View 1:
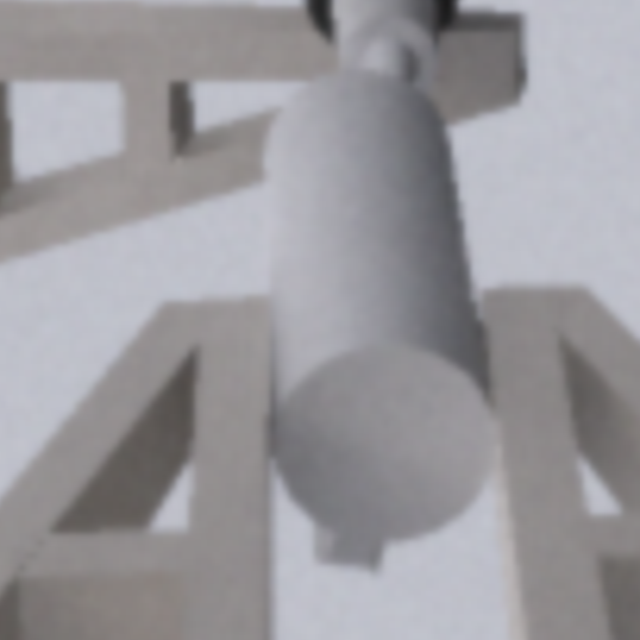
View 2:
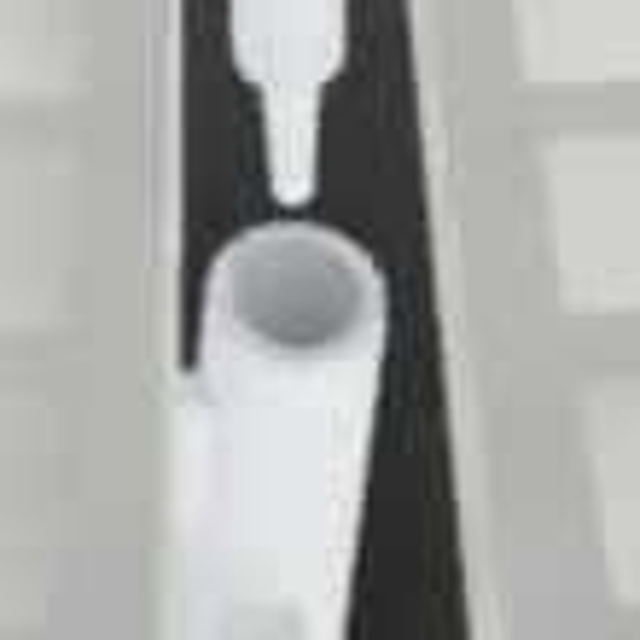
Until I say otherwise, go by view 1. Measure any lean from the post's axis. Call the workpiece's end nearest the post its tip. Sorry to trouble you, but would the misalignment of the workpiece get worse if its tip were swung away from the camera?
No

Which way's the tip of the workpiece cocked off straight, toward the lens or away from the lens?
Toward

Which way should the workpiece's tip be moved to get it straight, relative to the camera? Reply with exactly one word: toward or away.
away

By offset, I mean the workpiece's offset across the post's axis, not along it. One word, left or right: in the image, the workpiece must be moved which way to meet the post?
right

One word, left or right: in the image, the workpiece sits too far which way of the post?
left

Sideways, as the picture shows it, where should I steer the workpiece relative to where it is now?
Further right
